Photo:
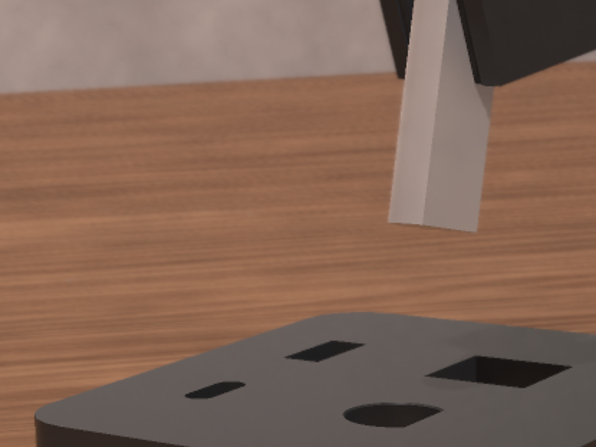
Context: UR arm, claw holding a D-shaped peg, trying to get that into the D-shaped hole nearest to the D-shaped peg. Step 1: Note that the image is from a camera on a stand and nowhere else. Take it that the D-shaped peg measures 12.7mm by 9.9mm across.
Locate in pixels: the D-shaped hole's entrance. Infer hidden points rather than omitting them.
(395, 414)

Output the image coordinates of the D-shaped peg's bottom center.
(432, 227)

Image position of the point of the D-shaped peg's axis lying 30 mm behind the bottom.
(457, 18)

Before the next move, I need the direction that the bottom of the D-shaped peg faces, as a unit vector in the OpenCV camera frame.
[-0.11, 0.99, 0.03]

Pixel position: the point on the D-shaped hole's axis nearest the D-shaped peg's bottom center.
(394, 235)

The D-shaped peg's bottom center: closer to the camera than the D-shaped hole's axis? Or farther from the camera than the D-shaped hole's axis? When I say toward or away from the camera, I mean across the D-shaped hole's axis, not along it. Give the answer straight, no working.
farther

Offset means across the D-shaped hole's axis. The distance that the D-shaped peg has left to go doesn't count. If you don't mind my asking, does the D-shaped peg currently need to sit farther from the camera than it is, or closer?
closer

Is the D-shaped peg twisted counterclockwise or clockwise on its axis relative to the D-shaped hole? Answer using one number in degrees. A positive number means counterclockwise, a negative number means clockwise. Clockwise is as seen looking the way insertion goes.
-20

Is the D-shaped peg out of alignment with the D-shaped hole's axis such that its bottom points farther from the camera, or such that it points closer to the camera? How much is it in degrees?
closer, 12°

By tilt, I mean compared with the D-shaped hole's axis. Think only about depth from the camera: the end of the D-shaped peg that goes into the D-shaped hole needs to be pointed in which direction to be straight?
Away from the camera

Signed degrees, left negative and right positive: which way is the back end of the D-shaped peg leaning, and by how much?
+7°
